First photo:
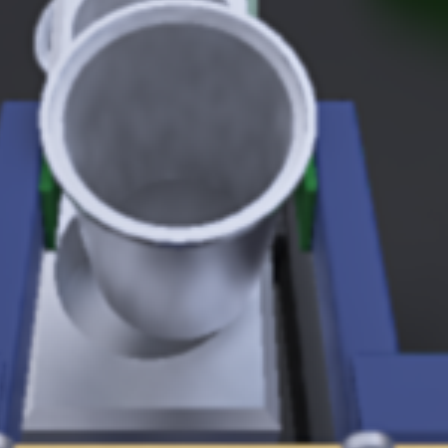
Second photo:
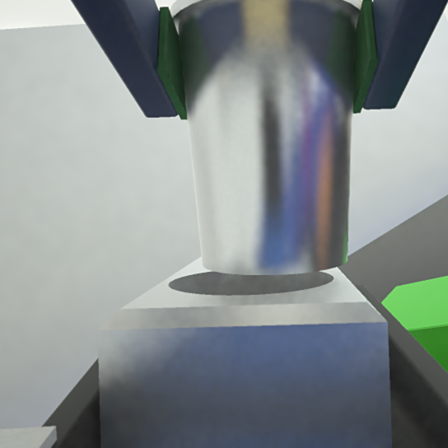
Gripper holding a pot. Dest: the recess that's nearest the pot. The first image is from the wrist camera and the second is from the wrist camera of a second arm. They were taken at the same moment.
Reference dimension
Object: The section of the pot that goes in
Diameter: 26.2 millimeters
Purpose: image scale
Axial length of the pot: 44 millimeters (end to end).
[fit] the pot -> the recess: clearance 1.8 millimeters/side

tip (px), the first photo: [177, 254]
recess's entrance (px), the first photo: [149, 264]
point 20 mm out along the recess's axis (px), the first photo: [147, 201]
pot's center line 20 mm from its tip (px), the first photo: [178, 195]
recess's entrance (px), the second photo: [251, 279]
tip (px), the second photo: [274, 260]
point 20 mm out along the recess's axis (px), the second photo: [248, 169]
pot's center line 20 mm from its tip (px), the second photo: [271, 151]
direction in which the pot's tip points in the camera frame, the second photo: [0.03, 1.00, 0.03]
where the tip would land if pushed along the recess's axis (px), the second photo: [275, 278]
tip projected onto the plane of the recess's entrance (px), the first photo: [177, 263]
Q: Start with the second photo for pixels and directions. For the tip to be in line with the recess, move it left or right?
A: left
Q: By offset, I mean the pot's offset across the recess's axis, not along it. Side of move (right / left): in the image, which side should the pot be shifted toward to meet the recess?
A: Left
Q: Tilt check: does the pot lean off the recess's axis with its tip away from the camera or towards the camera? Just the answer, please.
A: away
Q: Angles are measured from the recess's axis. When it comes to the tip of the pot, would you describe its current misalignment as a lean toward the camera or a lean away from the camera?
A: Away
